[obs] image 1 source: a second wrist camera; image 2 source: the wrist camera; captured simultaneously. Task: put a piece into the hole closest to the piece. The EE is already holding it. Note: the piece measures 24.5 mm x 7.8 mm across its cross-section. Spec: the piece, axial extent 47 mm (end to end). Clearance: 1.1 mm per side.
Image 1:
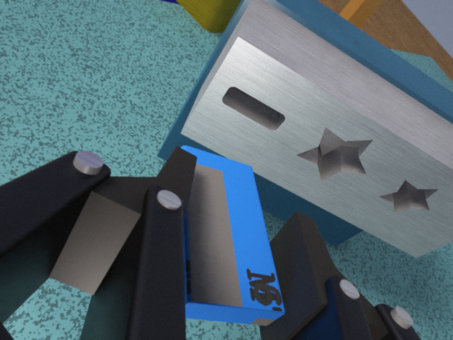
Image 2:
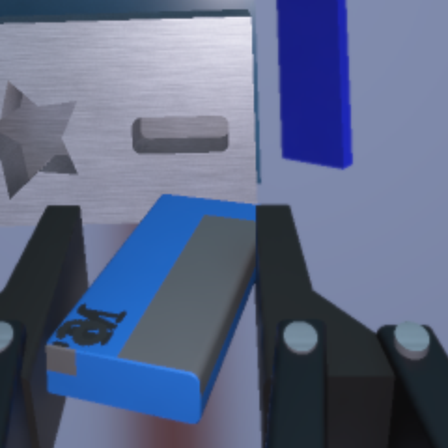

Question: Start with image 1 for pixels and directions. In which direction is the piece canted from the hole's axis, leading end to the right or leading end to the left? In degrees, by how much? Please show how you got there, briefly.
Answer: Leading end at (214, 164)
30 mm back along its center line: (224, 249)
If it were straight, that would be at (186, 247)
The difference has a component of 36.9 px to the right
At about 4.0 px/mm, that's 36.9 / 4.0 = 9.2 mm
Its tail end leans asin(9.2 / 30) = 18° that way, so its leading end points to the left
=> Left, 18 degrees
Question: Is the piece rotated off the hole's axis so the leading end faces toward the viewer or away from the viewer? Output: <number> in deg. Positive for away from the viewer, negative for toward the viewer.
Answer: 4
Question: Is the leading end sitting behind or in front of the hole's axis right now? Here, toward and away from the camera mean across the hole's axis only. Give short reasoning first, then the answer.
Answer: Image 1: leading end at (214, 164), hole at (253, 109)
Image 2: leading end at (215, 216), hole at (180, 135)
Let g be the gap along the axis, d the offset away from image 1's camera, and s the offset to the right in image 1
s ≈ -8.1 mm
In image 1 it looks 18.9 mm out along the axis: 0.61 g + 0.79 d + 0.04 s = 18.9
In image 2 it looks 13.3 mm out along the axis: 0.24 g - 0.78 d + 0.58 s = 13.3
Solving: g = 43.9 mm, d = -9.6 mm
=> In front
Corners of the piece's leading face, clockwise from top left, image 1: (182, 143), (253, 166), (241, 181), (171, 161)
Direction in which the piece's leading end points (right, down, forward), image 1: [-0.12, -0.72, 0.69]
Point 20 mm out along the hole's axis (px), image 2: (174, 154)
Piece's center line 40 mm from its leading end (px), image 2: (136, 351)
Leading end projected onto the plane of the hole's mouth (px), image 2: (219, 158)
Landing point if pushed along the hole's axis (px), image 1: (239, 85)
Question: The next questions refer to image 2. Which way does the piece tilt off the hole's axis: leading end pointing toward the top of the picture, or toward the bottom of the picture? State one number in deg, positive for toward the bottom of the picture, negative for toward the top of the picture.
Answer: -9
